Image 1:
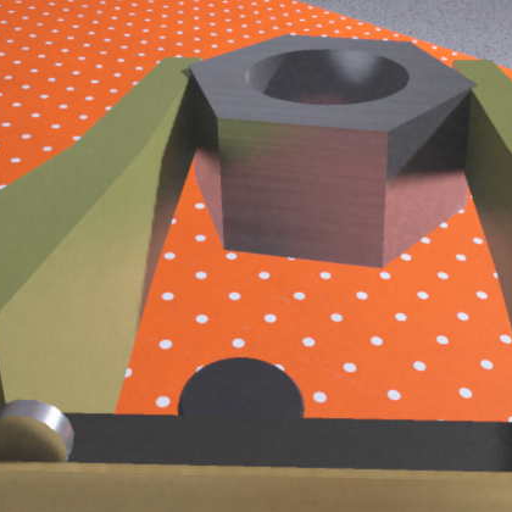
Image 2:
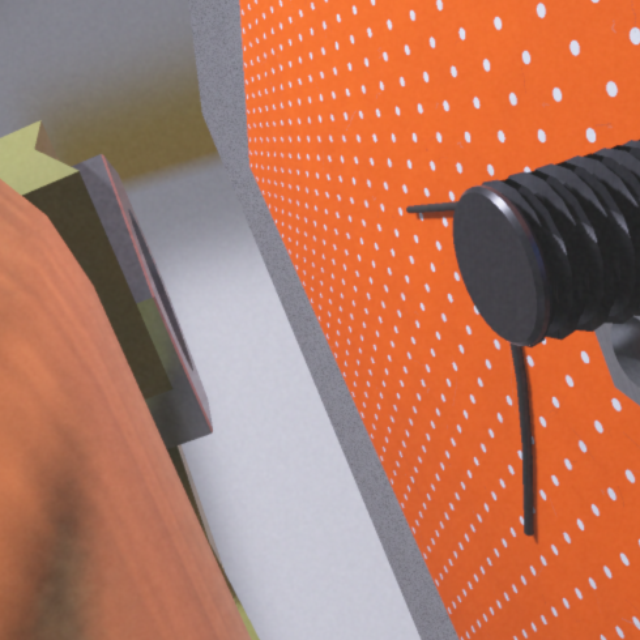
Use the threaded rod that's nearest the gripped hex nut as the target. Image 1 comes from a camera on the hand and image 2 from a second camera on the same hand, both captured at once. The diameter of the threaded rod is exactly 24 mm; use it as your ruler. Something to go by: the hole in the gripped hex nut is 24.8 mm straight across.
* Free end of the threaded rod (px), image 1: (242, 400)
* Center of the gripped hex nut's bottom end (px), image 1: (326, 193)
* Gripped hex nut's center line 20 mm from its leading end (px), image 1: (327, 76)
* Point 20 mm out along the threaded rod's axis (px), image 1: (251, 313)
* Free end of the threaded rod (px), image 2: (491, 267)
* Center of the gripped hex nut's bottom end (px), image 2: (160, 288)
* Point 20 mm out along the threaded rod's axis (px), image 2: (348, 306)
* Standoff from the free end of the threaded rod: 44.7 mm
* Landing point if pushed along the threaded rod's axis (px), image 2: (478, 198)
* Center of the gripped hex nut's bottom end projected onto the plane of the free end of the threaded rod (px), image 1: (296, 401)

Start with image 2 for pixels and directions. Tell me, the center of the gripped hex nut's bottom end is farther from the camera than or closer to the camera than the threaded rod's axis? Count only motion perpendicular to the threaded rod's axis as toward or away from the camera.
Closer

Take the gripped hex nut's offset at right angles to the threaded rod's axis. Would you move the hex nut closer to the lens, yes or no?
No

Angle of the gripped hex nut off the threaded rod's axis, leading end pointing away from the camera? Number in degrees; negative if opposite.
-4.2
